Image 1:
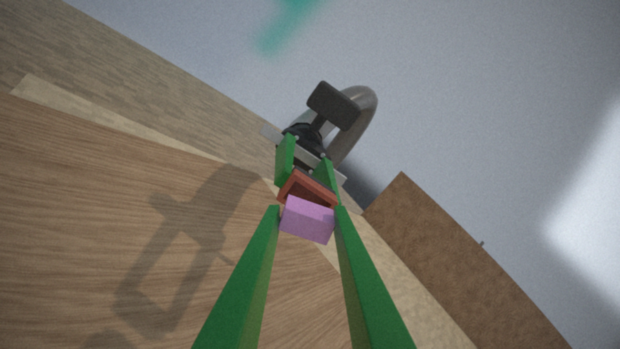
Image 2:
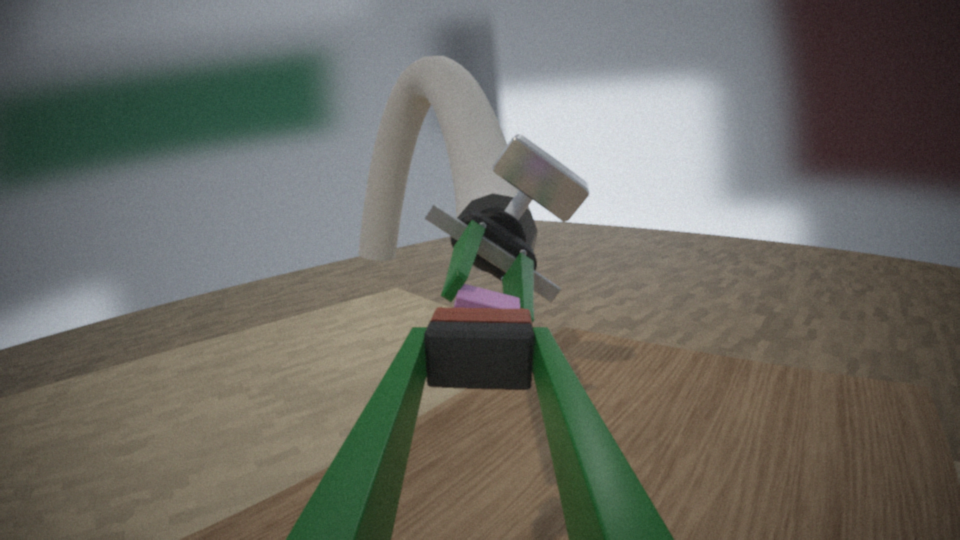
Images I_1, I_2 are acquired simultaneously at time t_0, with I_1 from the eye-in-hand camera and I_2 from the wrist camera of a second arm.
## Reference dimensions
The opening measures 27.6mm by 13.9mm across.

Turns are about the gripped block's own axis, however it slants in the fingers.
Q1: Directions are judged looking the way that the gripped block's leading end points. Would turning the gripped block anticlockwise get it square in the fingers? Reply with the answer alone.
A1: yes

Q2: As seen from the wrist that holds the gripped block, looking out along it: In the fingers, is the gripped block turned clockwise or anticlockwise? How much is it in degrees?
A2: clockwise, 19°

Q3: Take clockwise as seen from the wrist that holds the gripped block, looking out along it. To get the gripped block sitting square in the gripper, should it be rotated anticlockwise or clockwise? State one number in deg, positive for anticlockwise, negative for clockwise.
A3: 19
